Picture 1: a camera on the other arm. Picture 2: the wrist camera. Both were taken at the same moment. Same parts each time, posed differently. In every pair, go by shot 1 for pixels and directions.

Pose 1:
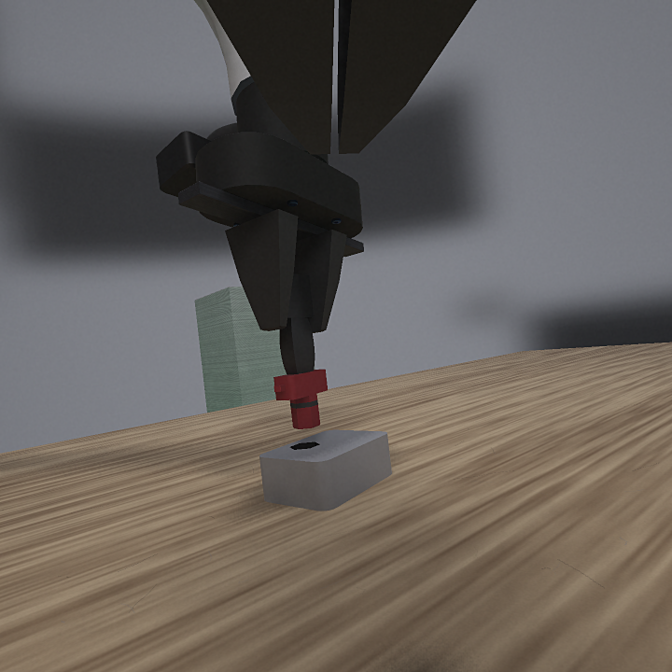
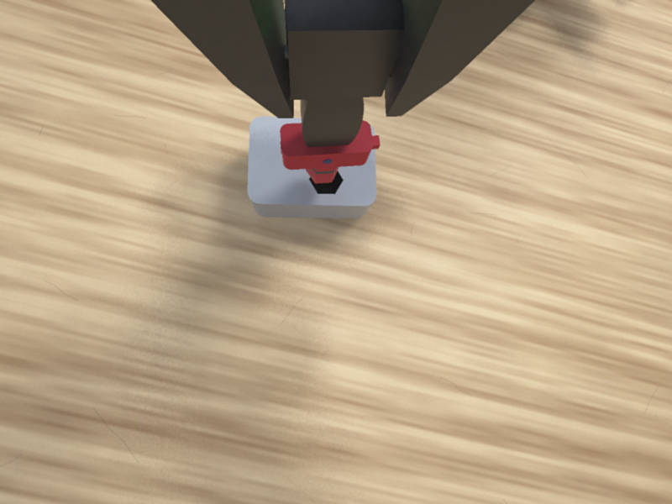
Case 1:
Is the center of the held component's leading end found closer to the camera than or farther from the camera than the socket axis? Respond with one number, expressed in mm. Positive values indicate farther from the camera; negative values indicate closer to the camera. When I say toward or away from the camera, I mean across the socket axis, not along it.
+1.5

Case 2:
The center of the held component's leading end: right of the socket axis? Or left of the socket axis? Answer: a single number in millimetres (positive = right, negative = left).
+2.1
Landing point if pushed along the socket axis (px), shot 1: (308, 444)

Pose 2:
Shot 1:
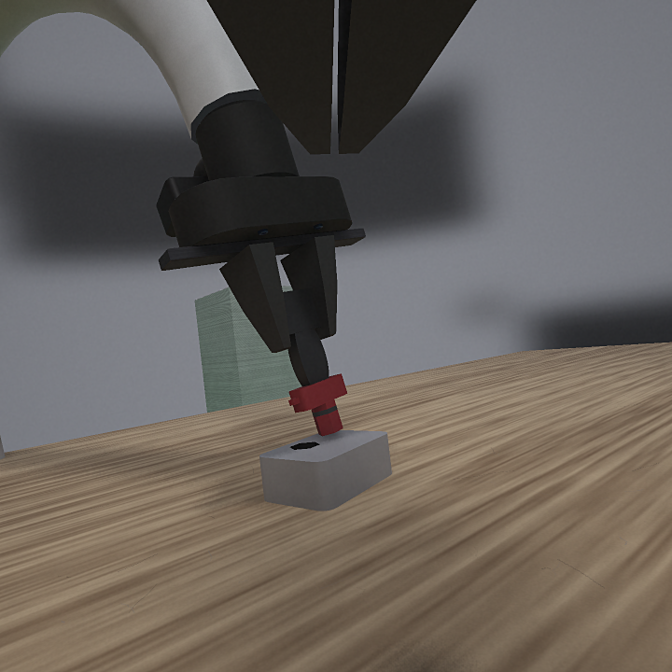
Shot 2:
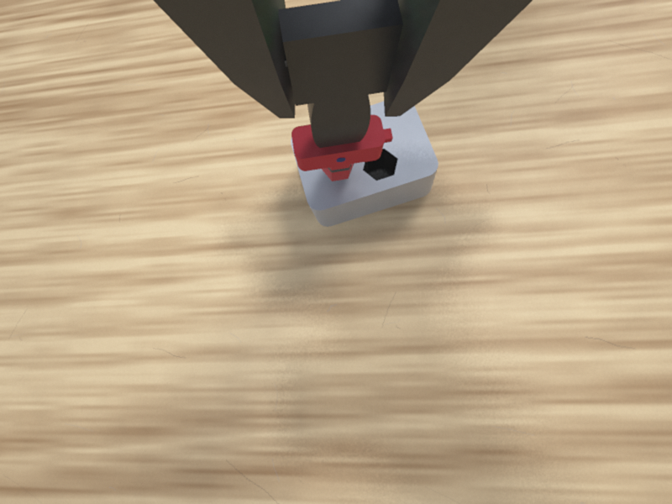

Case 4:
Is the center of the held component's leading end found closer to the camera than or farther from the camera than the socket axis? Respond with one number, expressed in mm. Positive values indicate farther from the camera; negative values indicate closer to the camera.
+11.6

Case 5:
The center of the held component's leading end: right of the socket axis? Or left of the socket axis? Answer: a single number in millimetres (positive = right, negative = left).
+14.3
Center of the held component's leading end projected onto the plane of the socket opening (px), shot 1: (331, 437)

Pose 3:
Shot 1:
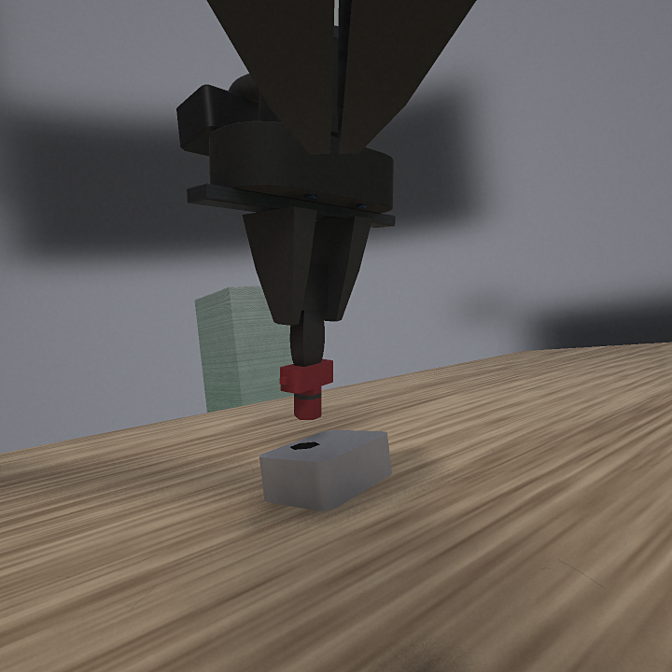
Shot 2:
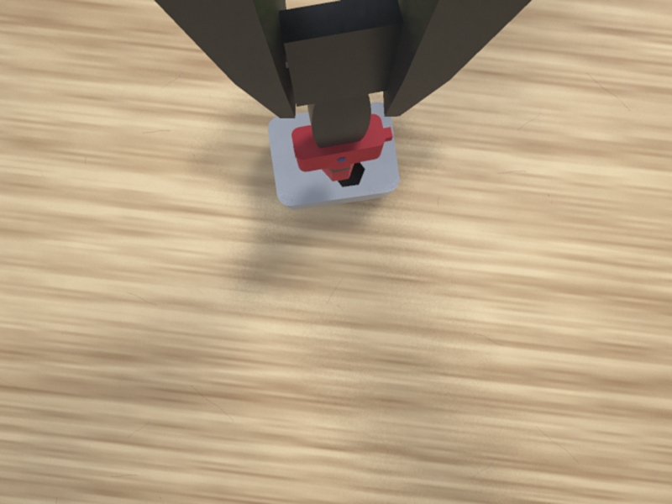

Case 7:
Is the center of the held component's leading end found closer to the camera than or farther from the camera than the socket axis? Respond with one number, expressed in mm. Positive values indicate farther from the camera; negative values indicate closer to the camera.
+4.0

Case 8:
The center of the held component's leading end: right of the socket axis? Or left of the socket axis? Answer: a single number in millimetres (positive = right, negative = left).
+3.2
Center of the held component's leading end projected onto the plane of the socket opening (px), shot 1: (310, 443)

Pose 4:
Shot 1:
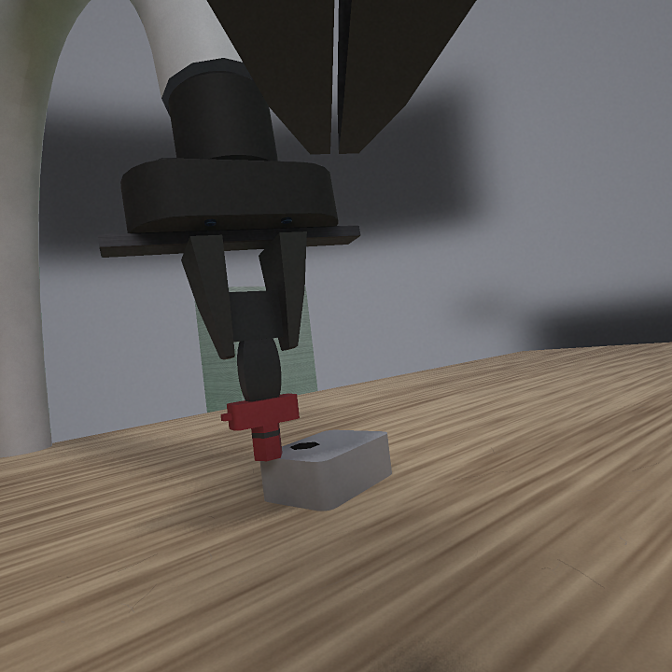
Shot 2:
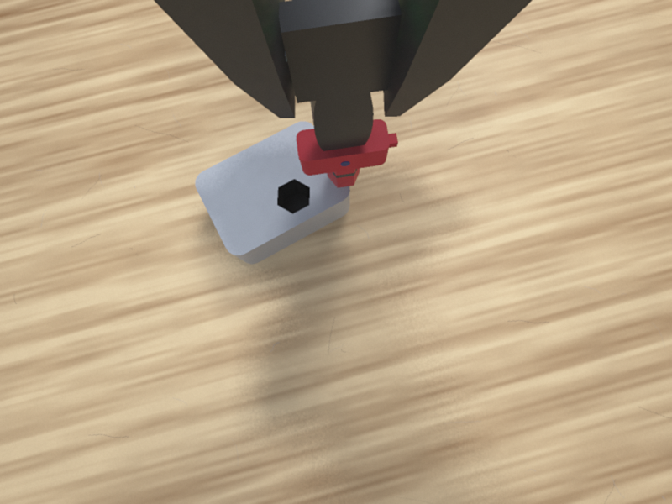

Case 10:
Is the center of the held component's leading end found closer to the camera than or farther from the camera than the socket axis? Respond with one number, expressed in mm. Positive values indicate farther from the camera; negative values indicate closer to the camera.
-15.2

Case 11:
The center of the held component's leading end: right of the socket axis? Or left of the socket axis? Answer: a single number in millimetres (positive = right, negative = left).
-17.9
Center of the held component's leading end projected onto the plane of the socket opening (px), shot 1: (268, 458)

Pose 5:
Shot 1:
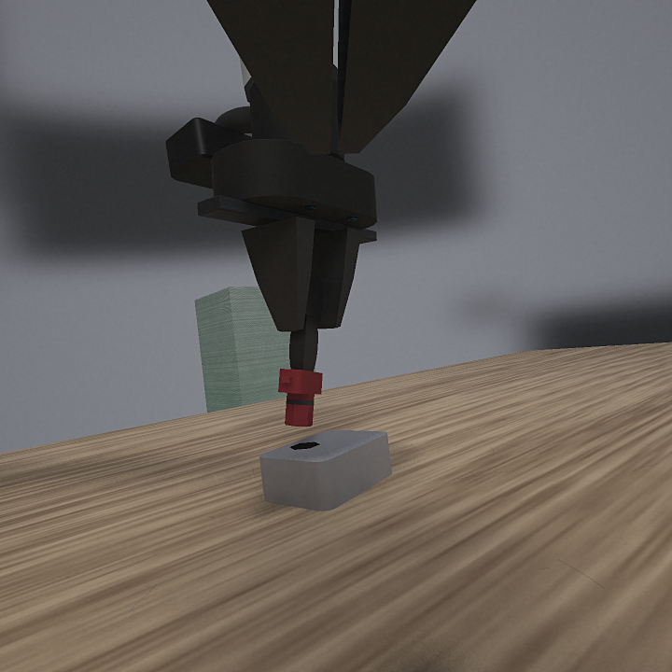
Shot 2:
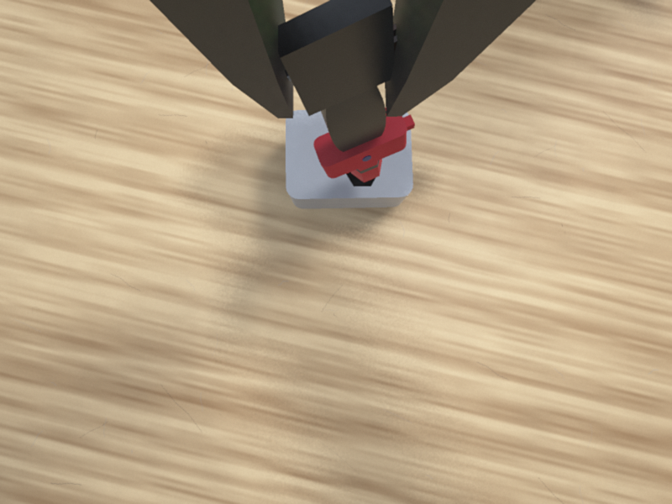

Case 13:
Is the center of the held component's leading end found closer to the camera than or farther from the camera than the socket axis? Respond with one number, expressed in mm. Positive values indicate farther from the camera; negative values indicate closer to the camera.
+0.2

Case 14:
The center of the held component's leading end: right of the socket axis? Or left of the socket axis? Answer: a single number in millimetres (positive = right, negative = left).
-1.9
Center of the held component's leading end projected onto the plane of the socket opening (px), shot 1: (300, 446)

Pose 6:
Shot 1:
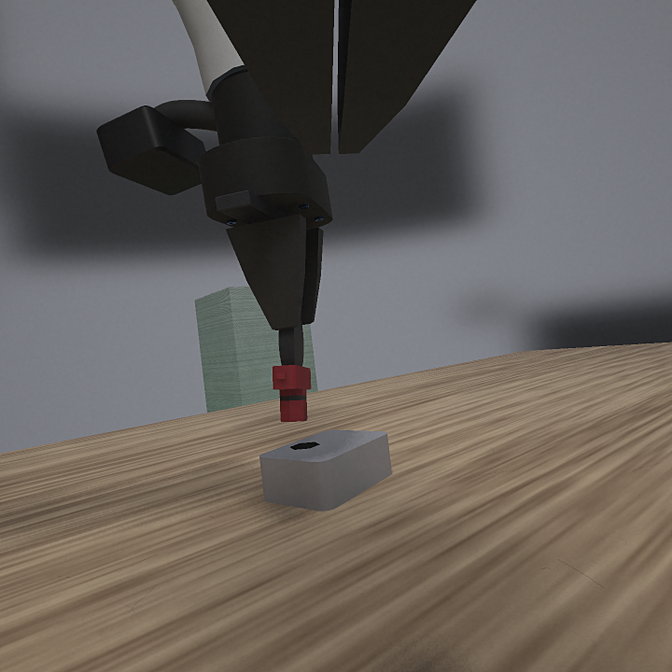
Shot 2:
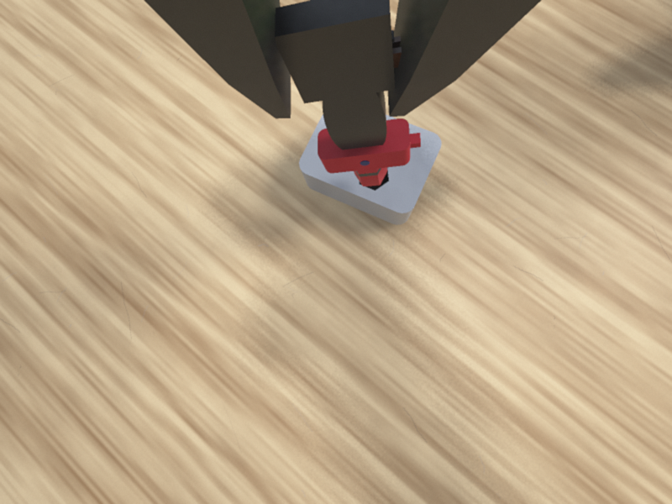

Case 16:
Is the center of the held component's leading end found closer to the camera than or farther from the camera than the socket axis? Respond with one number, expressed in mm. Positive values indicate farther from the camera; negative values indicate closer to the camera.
+2.8

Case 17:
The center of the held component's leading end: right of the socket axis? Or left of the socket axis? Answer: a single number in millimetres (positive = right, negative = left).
-3.9
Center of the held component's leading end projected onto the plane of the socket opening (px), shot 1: (296, 445)
